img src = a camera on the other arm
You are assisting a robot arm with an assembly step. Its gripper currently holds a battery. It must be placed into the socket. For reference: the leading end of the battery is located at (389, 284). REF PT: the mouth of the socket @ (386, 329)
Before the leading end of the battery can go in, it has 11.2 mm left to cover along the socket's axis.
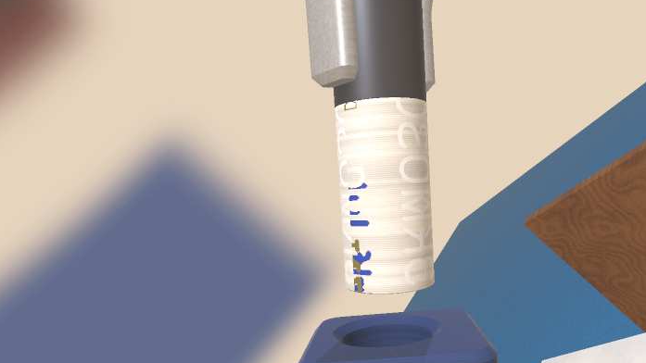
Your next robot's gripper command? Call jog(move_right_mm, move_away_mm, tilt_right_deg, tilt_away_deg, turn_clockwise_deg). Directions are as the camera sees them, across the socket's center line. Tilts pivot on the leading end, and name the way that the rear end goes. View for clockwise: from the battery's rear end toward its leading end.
jog(-1.7, 1.8, -2, 2, 0)

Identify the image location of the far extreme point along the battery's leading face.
(388, 275)

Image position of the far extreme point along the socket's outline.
(385, 317)

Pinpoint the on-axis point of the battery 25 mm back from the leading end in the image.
(384, 178)

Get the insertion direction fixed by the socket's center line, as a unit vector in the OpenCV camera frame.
[0.09, 0.99, 0.06]

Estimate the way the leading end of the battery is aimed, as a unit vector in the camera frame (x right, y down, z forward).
[0.06, 0.99, 0.09]

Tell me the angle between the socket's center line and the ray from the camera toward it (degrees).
74°

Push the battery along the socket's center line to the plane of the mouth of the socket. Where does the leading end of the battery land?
(393, 330)
